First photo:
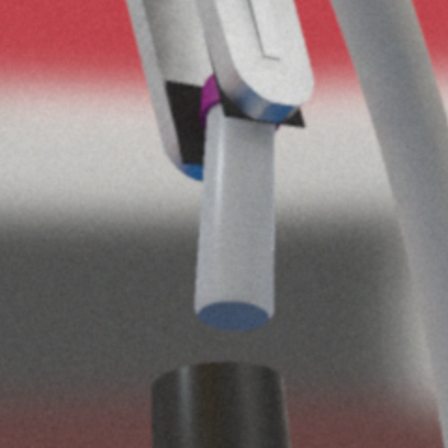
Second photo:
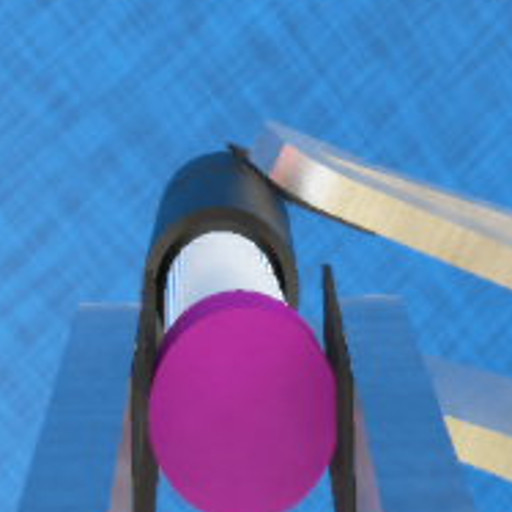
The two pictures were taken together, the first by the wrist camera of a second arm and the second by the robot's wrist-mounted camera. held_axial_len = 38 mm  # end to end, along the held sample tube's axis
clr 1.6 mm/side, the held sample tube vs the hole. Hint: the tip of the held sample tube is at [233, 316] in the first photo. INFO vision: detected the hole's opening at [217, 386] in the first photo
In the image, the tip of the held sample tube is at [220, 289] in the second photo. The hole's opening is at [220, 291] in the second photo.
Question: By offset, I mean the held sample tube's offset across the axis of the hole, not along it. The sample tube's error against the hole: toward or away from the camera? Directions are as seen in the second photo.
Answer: Toward
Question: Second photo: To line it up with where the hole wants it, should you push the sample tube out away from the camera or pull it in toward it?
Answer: Push out
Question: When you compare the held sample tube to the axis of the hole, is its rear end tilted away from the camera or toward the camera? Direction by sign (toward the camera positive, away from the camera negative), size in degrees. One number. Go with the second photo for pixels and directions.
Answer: 6
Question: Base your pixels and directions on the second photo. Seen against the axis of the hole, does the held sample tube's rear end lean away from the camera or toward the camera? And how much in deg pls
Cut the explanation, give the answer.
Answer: 6° toward
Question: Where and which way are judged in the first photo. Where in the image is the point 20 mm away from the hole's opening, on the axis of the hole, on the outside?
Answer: [208, 243]
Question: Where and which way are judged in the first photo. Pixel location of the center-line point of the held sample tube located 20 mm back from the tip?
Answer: [238, 188]
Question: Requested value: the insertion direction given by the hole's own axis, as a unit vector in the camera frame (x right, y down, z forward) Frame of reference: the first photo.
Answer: [0.05, 0.81, -0.59]
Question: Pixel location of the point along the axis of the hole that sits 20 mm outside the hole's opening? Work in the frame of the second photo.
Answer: [217, 363]
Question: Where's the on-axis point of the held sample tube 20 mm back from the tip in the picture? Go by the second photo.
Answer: [230, 342]
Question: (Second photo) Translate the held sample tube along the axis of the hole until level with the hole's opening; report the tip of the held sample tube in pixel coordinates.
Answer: [221, 260]
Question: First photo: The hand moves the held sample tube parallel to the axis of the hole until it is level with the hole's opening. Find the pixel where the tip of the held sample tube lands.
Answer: [239, 388]
